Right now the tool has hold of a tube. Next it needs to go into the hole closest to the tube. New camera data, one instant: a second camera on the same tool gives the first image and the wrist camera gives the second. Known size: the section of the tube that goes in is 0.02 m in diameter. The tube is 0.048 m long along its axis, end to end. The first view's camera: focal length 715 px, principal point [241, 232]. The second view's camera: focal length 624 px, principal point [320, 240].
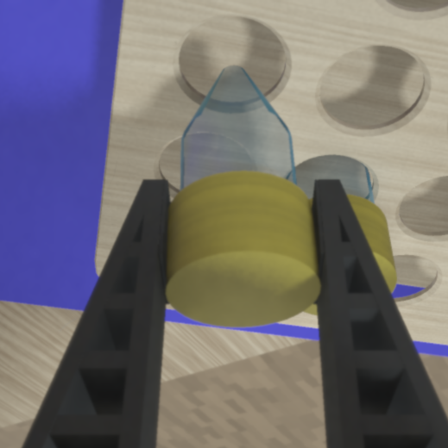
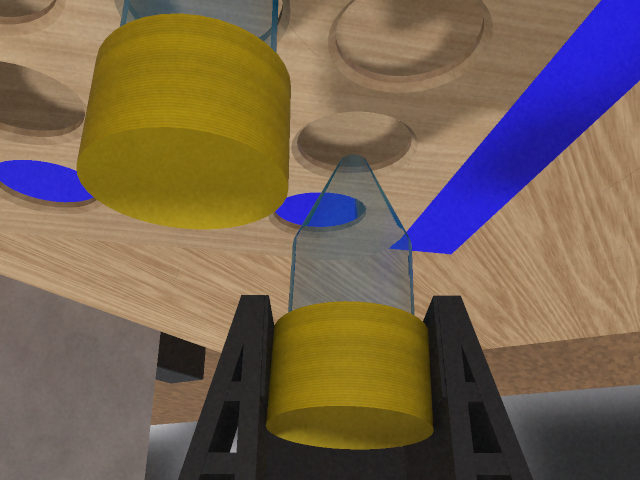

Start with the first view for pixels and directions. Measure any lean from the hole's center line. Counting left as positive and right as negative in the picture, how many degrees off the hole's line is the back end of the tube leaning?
-2°
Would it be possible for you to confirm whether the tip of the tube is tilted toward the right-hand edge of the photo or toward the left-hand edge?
It is tilted toward the left-hand edge.
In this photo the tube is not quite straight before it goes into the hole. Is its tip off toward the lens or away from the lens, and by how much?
Toward the lens, 7°
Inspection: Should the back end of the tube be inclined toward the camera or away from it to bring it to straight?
The back end should be inclined 7° toward the camera.
